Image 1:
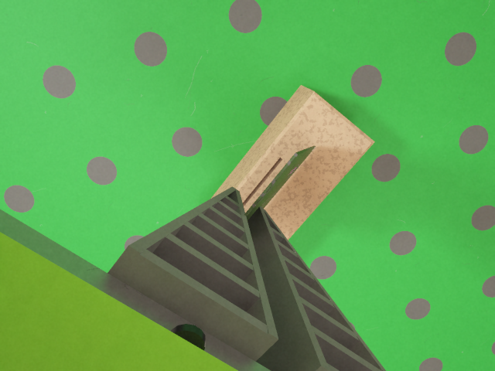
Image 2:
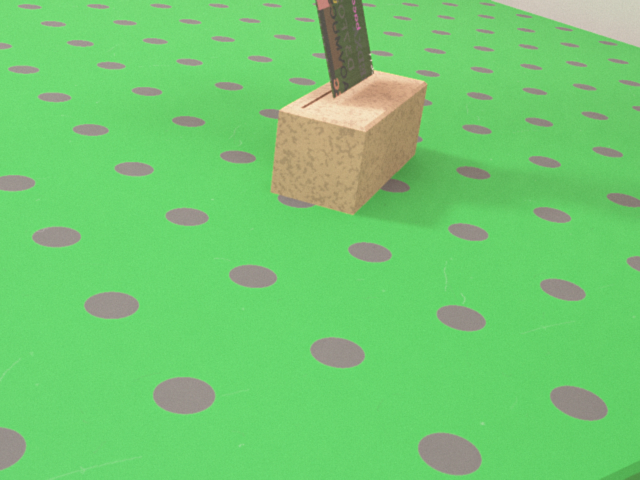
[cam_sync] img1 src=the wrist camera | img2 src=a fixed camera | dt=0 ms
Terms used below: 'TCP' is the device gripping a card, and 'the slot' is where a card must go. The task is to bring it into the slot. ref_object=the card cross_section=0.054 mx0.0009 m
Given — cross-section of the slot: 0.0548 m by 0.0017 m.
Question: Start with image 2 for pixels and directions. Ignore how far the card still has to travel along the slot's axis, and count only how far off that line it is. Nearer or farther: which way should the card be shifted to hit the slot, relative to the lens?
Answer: Nearer

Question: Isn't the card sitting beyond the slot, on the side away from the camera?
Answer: Yes

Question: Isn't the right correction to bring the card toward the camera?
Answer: Yes

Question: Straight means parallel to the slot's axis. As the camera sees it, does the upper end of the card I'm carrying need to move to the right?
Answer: Yes

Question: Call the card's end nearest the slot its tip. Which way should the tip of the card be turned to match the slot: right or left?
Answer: Left

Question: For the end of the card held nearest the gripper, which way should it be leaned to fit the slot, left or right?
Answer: right

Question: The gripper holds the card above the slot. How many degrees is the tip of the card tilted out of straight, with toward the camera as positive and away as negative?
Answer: +6°

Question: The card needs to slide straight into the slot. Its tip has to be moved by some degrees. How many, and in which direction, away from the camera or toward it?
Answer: 6 degrees, away from the camera.

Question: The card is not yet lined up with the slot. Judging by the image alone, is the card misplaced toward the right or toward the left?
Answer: Toward the right
